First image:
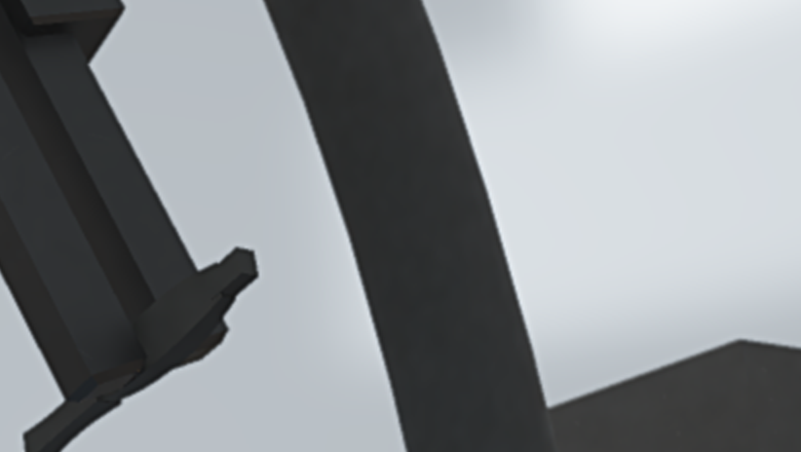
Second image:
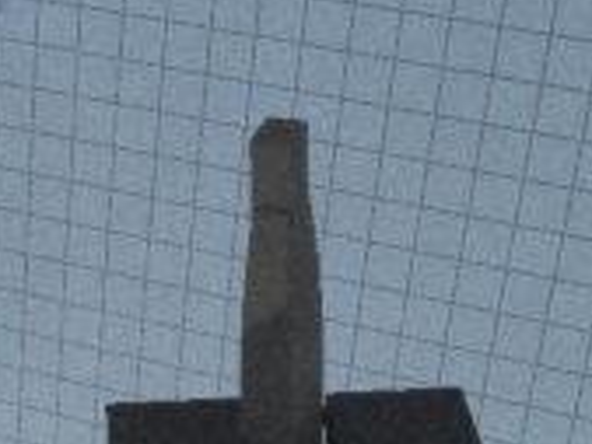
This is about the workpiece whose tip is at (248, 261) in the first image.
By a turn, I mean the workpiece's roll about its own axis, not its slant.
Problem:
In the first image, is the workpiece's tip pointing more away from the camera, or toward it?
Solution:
toward

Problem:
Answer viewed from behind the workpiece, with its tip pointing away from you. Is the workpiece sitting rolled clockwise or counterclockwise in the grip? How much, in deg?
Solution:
23° counterclockwise
